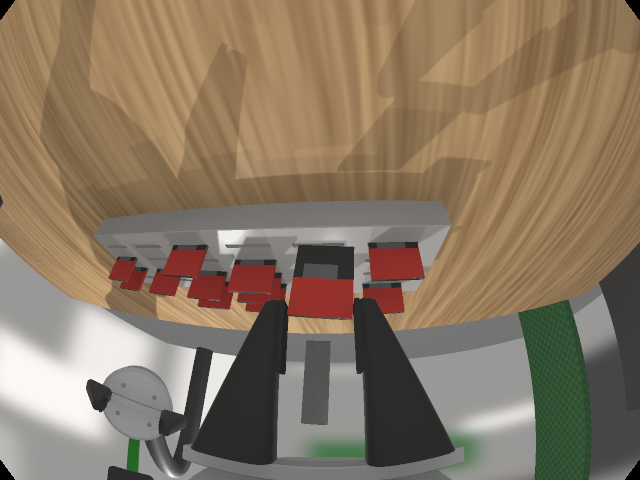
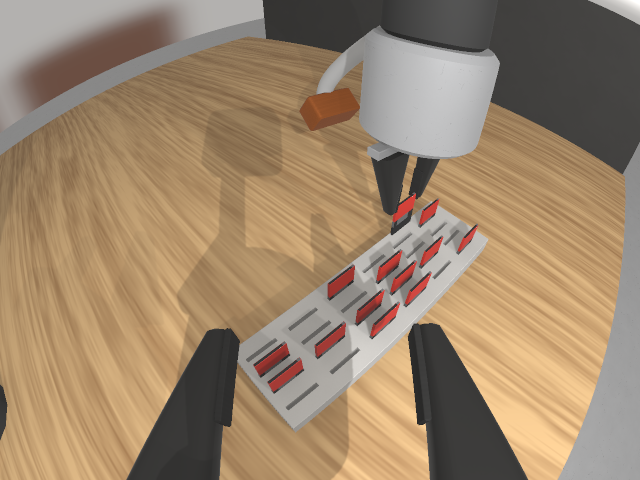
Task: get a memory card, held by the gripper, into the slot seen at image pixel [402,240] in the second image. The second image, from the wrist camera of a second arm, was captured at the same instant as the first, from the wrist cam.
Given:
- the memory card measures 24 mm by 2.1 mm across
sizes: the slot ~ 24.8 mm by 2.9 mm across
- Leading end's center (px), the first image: [326, 246]
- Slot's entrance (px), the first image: [318, 245]
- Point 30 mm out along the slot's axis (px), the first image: [314, 304]
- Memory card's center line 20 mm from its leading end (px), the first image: [322, 288]
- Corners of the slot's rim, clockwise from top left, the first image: [291, 243], [344, 242], [344, 246], [292, 247]
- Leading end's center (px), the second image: [400, 227]
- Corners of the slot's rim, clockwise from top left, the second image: [391, 247], [410, 232], [412, 234], [394, 249]
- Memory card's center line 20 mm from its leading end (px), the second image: [403, 210]
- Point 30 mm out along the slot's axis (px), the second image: [408, 214]
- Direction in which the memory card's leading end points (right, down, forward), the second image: [0.05, 0.62, 0.78]
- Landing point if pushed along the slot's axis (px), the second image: [399, 232]
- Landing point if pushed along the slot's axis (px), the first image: [326, 235]

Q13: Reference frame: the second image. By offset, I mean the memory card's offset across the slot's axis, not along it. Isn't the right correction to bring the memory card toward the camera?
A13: Yes

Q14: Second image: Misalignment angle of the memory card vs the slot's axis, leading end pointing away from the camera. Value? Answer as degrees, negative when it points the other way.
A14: 3

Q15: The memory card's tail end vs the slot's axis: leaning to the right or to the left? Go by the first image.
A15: Left

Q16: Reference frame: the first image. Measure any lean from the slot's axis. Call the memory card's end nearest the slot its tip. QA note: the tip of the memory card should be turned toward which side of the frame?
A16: Left
